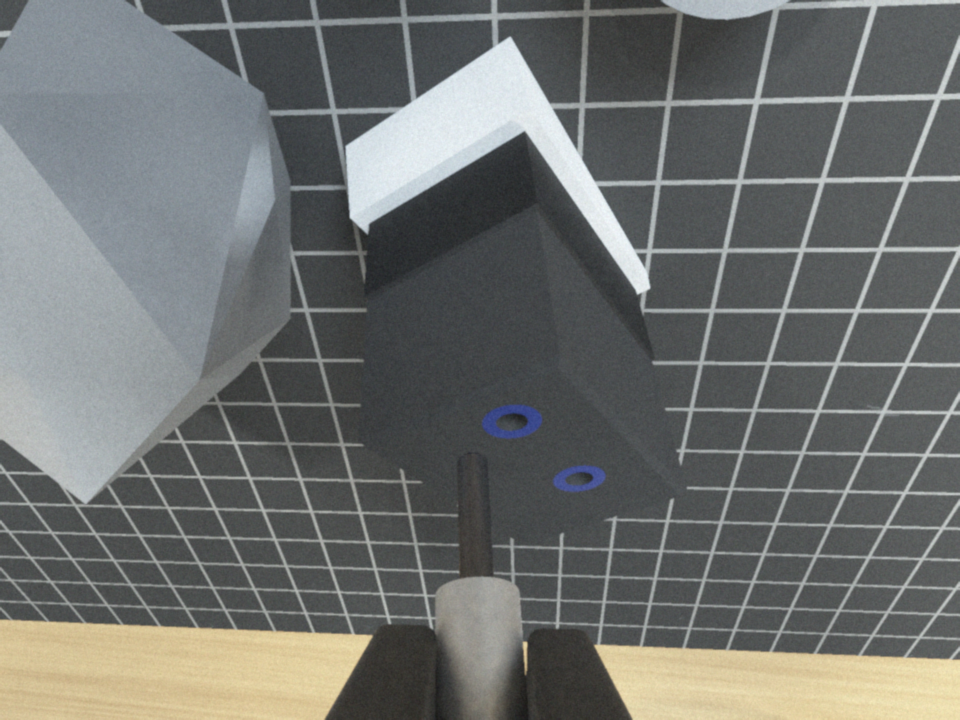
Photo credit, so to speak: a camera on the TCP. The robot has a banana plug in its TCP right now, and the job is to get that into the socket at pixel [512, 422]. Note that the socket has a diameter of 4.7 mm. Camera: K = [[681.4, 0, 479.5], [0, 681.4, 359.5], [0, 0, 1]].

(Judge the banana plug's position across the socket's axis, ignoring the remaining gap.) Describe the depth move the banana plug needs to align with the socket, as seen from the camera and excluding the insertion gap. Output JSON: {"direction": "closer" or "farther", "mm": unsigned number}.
{"direction": "farther", "mm": 5.4}
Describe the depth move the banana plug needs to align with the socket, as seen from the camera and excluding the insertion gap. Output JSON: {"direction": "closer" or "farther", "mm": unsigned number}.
{"direction": "farther", "mm": 5.4}
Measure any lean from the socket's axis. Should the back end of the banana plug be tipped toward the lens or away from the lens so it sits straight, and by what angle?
Away from the lens, 2°
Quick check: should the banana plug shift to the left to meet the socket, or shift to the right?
It should shift to the right.
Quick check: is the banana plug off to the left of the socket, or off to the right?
It's off to the left.
